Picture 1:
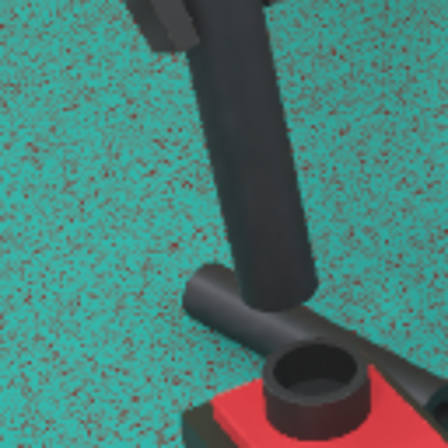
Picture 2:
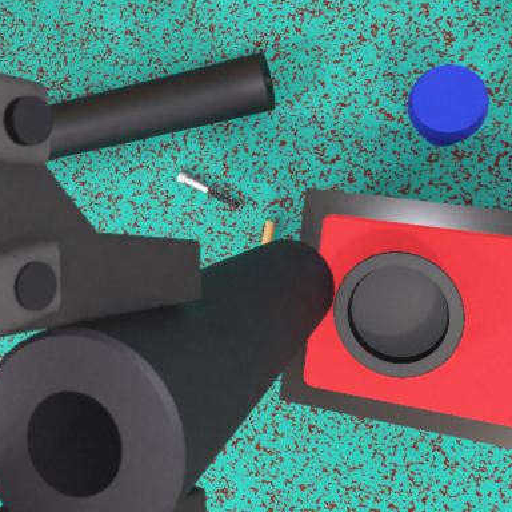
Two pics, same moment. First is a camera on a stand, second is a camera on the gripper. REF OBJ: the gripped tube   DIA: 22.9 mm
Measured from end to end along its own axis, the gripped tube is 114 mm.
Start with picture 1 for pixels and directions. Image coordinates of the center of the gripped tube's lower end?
(279, 287)
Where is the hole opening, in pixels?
(315, 369)
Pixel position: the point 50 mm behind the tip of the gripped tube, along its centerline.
(249, 147)
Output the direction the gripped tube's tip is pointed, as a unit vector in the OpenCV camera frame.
[0.12, 0.78, 0.62]
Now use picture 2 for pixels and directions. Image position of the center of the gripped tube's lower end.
(286, 286)
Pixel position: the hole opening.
(397, 314)
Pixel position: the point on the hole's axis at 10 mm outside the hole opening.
(396, 317)
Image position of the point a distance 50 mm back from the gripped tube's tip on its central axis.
(234, 324)
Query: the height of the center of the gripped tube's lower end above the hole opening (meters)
0.0120 m
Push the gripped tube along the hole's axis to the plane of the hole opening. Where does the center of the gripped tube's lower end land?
(294, 284)
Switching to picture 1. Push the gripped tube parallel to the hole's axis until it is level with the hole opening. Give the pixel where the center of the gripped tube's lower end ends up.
(282, 320)
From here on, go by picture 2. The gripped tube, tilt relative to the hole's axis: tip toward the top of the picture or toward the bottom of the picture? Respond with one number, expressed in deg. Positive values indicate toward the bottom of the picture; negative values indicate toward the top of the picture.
-6
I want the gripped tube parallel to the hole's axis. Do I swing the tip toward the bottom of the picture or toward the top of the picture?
Down
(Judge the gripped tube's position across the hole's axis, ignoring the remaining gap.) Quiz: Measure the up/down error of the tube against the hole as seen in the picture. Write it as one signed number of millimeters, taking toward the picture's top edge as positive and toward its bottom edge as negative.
+6.9 mm
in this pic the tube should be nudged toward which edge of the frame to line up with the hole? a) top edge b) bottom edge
b
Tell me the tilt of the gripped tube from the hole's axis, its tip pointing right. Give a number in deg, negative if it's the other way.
1
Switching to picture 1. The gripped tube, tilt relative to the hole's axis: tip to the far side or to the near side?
Far side
